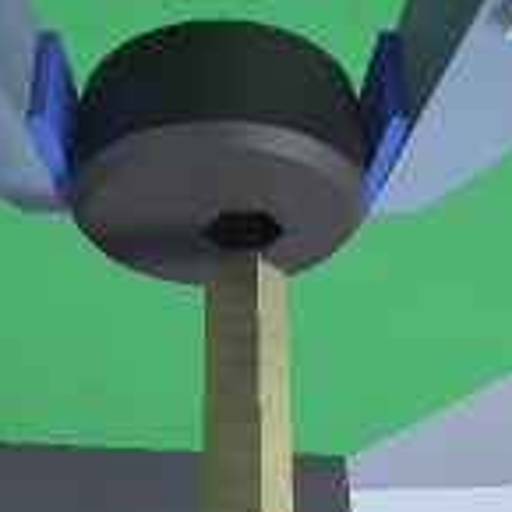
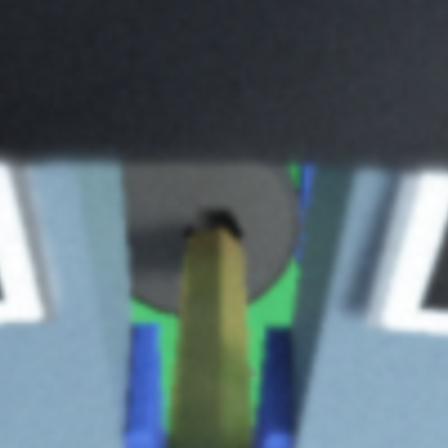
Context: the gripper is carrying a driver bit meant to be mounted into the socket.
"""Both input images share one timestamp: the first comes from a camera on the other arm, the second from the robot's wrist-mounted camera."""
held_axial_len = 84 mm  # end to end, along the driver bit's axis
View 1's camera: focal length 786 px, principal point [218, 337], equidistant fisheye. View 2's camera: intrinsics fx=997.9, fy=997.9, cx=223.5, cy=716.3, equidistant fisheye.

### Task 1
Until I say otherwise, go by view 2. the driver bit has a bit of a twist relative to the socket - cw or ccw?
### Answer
ccw
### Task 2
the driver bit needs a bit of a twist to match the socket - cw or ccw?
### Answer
cw
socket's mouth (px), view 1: [244, 231]
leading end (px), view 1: [244, 272]
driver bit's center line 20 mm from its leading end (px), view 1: [246, 441]
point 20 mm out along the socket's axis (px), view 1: [246, 397]
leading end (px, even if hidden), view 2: [213, 253]
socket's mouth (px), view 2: [213, 233]
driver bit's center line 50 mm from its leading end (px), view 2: [210, 387]
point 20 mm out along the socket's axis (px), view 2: [212, 273]
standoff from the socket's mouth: 4.2 mm
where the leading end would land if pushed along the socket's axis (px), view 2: [213, 245]
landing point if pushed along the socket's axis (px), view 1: [243, 240]
